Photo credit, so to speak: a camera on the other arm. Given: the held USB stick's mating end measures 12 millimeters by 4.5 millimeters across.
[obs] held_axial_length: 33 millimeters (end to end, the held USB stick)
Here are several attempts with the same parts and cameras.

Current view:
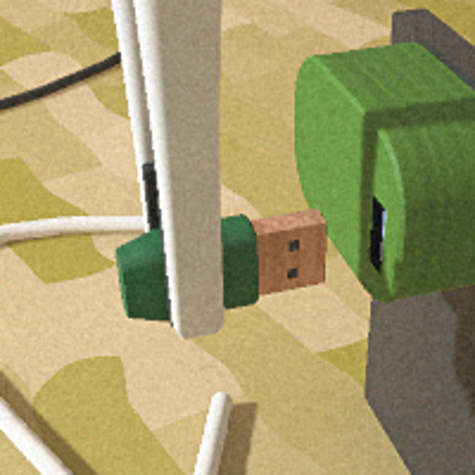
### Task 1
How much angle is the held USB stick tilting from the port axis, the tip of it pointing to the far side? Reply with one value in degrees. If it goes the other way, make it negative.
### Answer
0.0
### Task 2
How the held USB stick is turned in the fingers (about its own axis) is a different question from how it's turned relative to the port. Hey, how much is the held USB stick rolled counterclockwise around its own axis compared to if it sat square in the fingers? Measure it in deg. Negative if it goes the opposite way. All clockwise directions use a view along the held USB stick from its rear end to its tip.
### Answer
0.0
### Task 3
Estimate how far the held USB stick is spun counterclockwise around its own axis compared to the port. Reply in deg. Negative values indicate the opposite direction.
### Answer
0.0
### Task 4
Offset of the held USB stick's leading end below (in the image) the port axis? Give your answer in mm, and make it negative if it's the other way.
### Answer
0
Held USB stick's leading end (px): (321, 246)

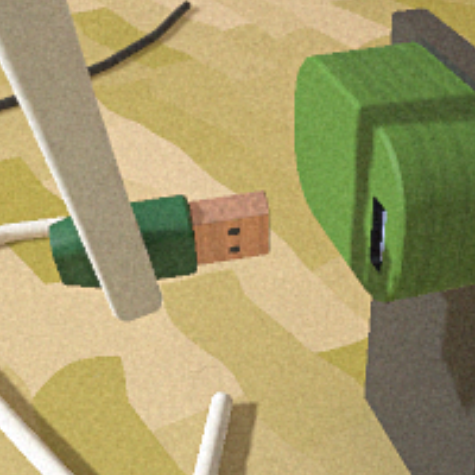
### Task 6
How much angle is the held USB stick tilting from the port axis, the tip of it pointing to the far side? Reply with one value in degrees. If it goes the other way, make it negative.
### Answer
-8.3
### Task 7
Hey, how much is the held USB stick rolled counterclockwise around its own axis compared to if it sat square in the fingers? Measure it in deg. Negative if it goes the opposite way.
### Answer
-21.6
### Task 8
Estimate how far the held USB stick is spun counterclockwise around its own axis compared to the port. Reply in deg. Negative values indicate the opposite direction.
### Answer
-25.1
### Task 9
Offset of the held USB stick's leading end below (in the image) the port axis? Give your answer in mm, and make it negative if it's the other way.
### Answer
-5
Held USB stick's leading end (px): (267, 223)

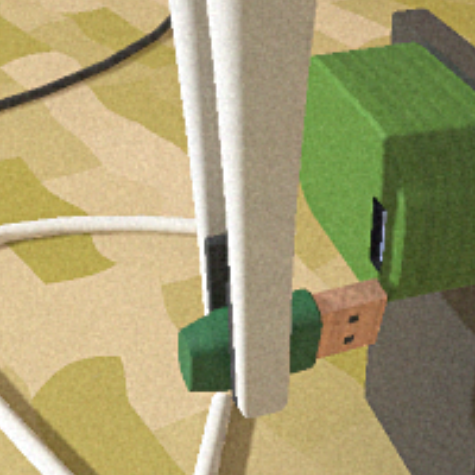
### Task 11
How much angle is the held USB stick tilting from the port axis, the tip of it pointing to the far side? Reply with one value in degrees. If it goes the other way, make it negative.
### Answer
3.1
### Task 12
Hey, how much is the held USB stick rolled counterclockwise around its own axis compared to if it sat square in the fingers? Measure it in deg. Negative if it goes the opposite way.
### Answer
-13.9
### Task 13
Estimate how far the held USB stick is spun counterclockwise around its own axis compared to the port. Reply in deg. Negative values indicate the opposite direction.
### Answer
-13.9
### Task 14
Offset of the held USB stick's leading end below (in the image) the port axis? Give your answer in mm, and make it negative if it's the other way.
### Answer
12
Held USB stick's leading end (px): (376, 311)
